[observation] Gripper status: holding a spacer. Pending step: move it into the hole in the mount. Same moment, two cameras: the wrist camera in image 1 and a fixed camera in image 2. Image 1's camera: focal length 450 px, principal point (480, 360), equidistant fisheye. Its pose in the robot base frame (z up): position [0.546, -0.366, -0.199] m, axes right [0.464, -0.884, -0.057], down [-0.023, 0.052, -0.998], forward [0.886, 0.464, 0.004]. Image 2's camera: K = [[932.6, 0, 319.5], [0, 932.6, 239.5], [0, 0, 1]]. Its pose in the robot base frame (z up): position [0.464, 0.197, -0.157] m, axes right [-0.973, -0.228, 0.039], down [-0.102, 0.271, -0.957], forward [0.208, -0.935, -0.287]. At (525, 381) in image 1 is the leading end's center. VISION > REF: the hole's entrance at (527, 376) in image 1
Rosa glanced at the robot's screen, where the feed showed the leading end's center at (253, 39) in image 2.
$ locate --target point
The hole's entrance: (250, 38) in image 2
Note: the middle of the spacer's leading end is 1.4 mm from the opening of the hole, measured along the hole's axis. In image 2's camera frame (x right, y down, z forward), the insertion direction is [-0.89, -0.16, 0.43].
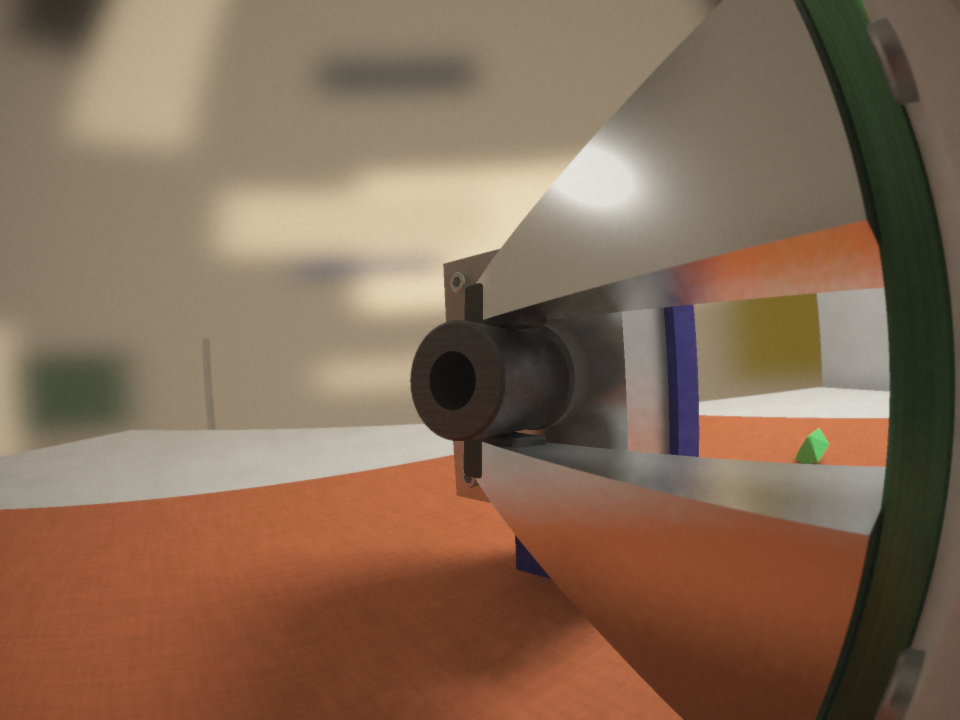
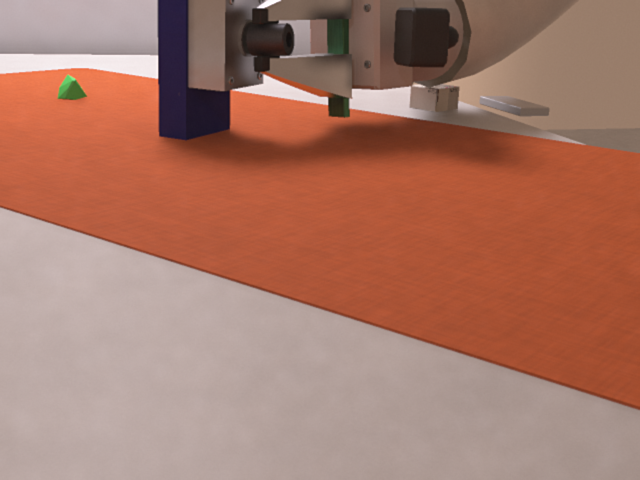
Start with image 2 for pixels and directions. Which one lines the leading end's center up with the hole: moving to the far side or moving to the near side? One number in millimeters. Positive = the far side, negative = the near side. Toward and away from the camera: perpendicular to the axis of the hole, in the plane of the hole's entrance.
-0.5
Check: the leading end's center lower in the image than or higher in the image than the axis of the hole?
lower
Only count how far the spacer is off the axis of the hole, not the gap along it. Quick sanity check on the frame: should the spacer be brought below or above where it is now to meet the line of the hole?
Above
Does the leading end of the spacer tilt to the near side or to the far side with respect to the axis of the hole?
near side
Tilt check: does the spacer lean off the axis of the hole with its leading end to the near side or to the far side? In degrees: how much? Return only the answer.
6 degrees to the near side
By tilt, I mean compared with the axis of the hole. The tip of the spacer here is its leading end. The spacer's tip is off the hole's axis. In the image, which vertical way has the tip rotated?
Down
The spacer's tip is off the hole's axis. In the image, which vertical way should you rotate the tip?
Up
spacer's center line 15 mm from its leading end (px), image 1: (480, 380)
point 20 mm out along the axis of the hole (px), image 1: (455, 384)
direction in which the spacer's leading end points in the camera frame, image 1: [0.57, 0.04, 0.82]
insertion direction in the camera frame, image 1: [0.66, -0.03, 0.75]
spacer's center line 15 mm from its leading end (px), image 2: (276, 39)
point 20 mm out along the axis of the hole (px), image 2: (280, 40)
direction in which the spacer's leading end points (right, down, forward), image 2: [-0.94, -0.07, 0.34]
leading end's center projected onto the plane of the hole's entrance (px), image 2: (251, 39)
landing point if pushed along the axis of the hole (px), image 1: (529, 380)
